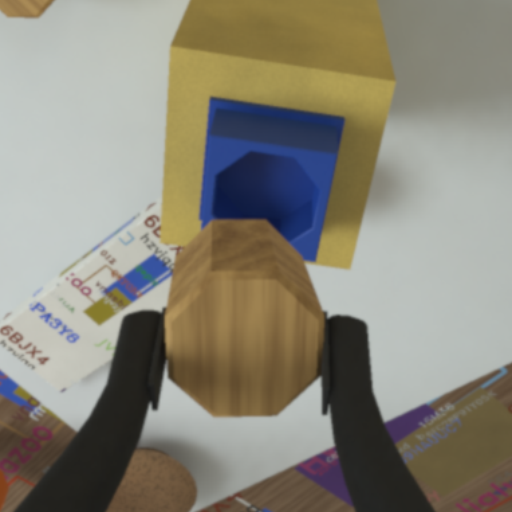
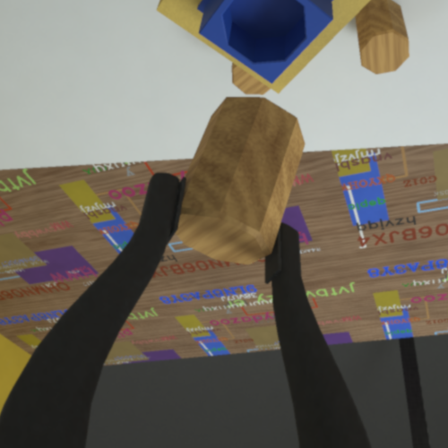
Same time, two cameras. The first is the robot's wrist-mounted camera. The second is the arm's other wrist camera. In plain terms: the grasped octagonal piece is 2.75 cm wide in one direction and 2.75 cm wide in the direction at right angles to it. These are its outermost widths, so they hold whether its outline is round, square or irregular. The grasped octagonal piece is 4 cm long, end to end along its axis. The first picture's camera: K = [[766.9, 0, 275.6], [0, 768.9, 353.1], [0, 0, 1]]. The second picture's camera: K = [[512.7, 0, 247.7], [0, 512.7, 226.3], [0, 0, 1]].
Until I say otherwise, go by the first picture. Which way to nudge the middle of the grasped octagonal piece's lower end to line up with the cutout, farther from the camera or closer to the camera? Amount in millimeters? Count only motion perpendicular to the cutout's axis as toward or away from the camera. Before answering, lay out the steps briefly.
The first picture: leading end at (238, 279), cutout at (265, 202)
The second picture: leading end at (259, 126), cutout at (264, 26)
Let g be the gap along the axis, d the offset away from the first picture's camera, and s the offset to the right in the first picture
s ≈ -4.3 mm
In the first picture it looks 17.2 mm out along the axis: 0.48 g + 0.88 d + 0.02 s = 17.2
In the second picture it looks 28.1 mm out along the axis: 0.49 g - 0.74 d - 0.46 s = 28.1
Solving: g = 45.5 mm, d = -5.2 mm
Final answer: farther, 5.2 mm

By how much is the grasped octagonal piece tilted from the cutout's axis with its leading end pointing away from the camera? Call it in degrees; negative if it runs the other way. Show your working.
Leading end at (238, 279)
30 mm back along its center line: (243, 328)
If it were straight, that would be at (227, 368)
The difference has a component of 36.4 px closer to the camera
At about 4.11 px/mm, that's 36.4 / 4.11 = 8.9 mm
Its rear end leans asin(8.9 / 30) = 17° that way, so its leading end points farther from the camera
Final answer: 17

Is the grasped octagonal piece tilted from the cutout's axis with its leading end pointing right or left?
left

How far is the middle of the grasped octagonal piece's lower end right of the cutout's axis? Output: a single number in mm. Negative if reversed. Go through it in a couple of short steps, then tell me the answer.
Leading end at (238, 279), cutout at (265, 202)
Gap along the axis ≈ 45.5 mm
Pushed straight in, it lands at (251, 183)
Its miss has a component of 16.2 px left
Scale that way ≈ 3.72 px/mm
Offset = 16.2 / 3.72 = 4.4 mm
Final answer: -4.4
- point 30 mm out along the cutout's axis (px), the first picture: (259, 263)
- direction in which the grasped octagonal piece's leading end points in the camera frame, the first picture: [-0.07, -0.39, 0.92]
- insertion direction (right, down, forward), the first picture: [0.04, -0.64, 0.77]
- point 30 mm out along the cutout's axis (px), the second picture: (260, 77)
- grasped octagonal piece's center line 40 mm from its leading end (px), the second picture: (217, 240)
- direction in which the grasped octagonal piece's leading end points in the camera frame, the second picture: [0.29, -0.85, 0.44]
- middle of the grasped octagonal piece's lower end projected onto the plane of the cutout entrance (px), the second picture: (265, 44)
